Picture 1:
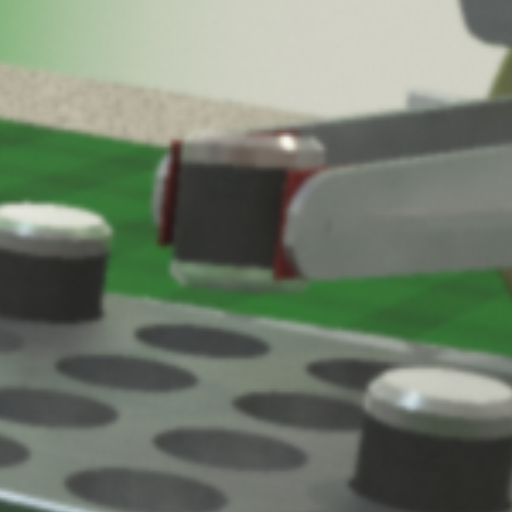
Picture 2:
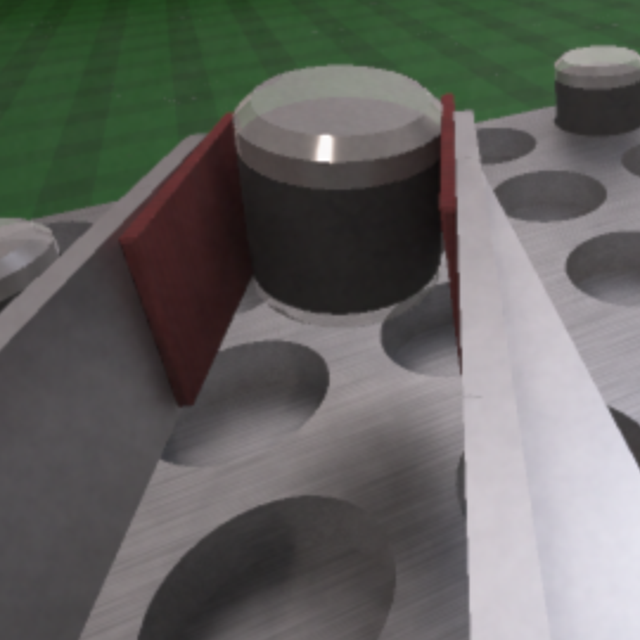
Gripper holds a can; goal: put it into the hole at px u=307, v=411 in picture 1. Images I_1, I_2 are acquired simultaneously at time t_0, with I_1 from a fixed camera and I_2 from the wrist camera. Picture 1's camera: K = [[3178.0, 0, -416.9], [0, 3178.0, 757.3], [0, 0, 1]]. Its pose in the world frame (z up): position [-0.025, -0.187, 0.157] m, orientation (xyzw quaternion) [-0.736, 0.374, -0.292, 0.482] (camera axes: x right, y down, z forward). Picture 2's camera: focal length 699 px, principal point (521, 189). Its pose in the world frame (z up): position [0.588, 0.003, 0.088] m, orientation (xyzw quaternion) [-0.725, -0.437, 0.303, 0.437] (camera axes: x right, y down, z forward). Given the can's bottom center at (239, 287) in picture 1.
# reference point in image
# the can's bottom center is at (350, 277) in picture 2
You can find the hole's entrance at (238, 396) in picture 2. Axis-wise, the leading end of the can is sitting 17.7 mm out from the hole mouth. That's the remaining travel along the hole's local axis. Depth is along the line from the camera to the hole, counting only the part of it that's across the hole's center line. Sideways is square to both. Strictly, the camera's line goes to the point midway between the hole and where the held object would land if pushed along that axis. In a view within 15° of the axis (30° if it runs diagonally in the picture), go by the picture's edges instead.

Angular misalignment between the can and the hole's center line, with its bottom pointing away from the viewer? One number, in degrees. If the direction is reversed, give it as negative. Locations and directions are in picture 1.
-9
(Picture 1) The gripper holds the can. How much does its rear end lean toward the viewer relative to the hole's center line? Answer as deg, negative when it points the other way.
-9
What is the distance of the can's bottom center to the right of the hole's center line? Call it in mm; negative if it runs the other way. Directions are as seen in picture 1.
-15
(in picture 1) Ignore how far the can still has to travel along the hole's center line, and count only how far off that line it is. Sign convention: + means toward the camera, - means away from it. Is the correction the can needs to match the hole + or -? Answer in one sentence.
The correction is +.
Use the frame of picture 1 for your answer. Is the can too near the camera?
No
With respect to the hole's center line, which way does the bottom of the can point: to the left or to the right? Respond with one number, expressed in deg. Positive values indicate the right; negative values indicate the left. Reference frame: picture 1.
3
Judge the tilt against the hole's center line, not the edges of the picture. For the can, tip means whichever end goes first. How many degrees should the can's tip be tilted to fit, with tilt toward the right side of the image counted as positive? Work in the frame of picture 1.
-3°
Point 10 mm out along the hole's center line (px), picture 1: (315, 355)
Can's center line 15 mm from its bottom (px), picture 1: (248, 201)
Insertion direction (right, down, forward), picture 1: [-0.07, 0.93, 0.36]
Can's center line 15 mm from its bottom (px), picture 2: (346, 182)
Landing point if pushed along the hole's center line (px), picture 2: (370, 379)
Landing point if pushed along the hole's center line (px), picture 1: (225, 385)
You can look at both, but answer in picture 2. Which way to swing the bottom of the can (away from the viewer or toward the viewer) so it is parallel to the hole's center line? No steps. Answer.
Toward
